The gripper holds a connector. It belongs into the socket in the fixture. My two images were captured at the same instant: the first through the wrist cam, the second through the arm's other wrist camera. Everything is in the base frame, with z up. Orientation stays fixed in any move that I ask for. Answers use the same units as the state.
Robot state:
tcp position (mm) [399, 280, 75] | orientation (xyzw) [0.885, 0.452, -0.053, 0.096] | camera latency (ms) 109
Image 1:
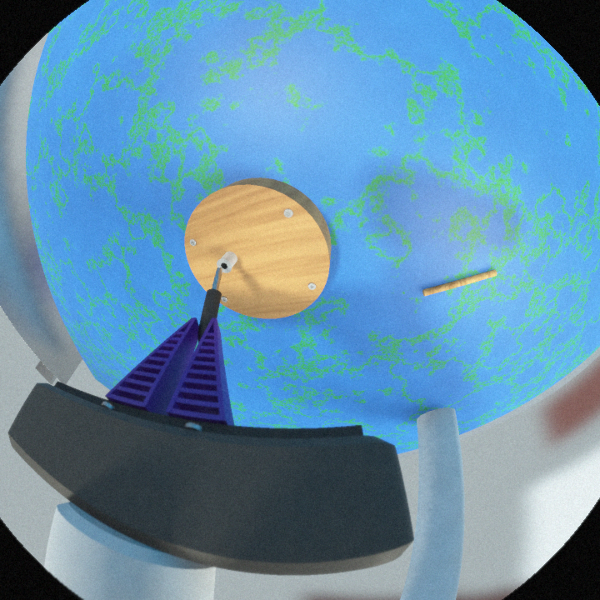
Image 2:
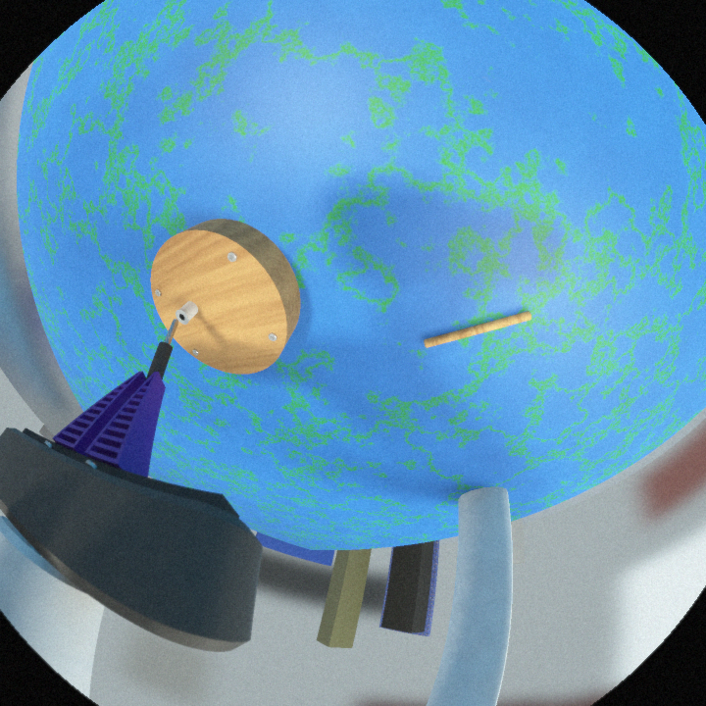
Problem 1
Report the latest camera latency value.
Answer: 109 ms
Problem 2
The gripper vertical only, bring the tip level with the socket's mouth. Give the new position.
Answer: [399, 280, 70]
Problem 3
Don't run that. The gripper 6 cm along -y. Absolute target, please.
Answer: [399, 220, 75]
